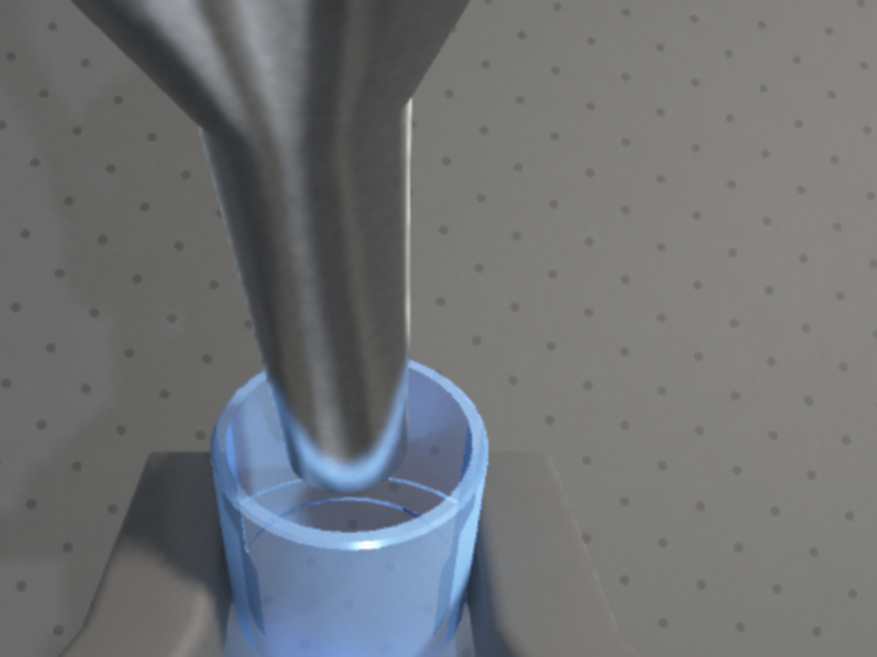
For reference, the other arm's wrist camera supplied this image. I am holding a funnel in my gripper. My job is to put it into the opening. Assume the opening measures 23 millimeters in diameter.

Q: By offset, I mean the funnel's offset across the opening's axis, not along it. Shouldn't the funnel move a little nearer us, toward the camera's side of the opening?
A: No
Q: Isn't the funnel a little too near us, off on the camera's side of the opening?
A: Yes
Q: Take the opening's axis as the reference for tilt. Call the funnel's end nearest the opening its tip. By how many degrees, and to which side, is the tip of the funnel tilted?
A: 5° to the right
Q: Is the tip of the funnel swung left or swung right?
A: It's swung right.
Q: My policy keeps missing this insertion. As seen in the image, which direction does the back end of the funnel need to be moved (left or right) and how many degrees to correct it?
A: Right, 5 degrees
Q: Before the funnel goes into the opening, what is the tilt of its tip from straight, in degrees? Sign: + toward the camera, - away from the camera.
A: -3°
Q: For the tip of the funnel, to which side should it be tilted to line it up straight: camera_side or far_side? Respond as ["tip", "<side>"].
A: ["tip", "camera_side"]
